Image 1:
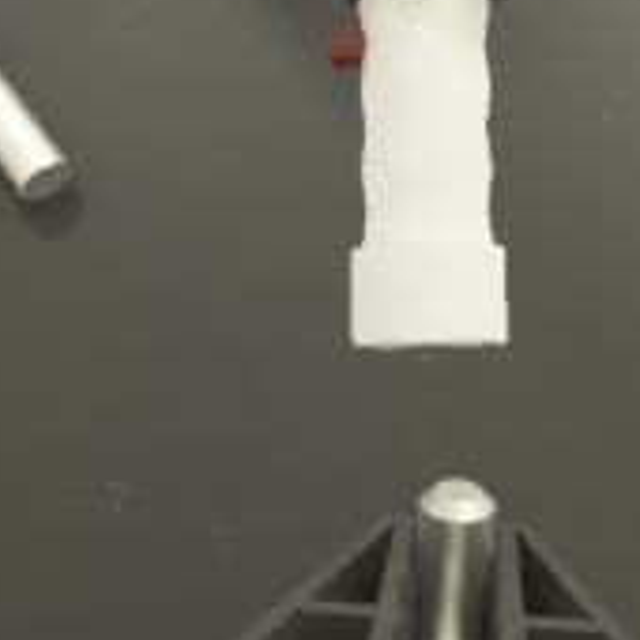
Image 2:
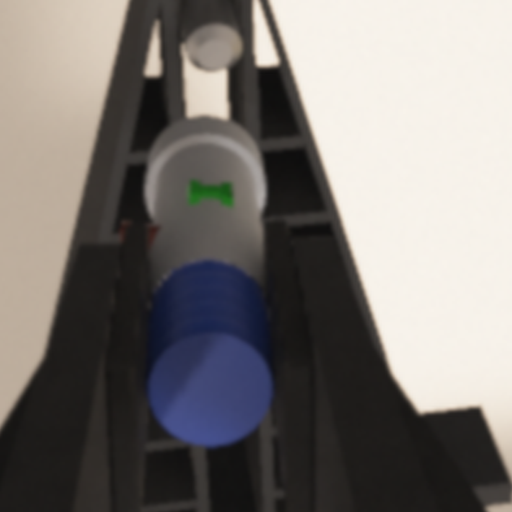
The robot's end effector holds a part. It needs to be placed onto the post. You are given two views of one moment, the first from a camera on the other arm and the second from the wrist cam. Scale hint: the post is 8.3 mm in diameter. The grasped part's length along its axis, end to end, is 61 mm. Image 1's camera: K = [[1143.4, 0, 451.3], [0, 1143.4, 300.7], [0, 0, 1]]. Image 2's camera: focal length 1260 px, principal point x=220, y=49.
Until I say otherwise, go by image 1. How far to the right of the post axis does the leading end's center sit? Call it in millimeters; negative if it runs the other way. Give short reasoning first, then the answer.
Leading end at x=429, y=345, post at x=458, y=490
Gap along the axis ≈ 18.4 mm
Pushed straight on, it lands at x=420, y=513
Its miss has a component of 36.6 px to the left
Scale that way ≈ 9.42 px/mm
Offset = 36.6 / 9.42 = 3.9 mm
Answer: -3.9
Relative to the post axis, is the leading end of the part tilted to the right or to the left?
Right
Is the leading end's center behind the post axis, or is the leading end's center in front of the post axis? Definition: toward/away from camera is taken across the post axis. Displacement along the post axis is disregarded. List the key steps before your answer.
Image 1: leading end at x=429, y=345, post at x=458, y=490
Image 2: leading end at x=204, y=168, post at x=214, y=54
Let g be the gap along the axis, d the offset away from image 1's camera, and s the offset to the right in image 1
s ≈ -3.9 mm
In image 1 it looks 13.9 mm out along the axis: 0.9 g + 0.44 d + 0.01 s = 13.9
In image 2 it looks 14.6 mm out along the axis: 0.56 g - 0.82 d + 0.11 s = 14.6
Solving: g = 18.3 mm, d = -5.8 mm
Answer: In front
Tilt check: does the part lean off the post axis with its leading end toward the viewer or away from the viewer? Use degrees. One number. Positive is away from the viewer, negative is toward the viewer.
-20
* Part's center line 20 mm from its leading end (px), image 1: x=426, y=145
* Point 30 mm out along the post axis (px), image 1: x=476, y=220
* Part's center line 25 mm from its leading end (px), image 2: x=206, y=236
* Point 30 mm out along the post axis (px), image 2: x=243, y=185
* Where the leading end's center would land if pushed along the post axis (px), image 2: x=190, y=90
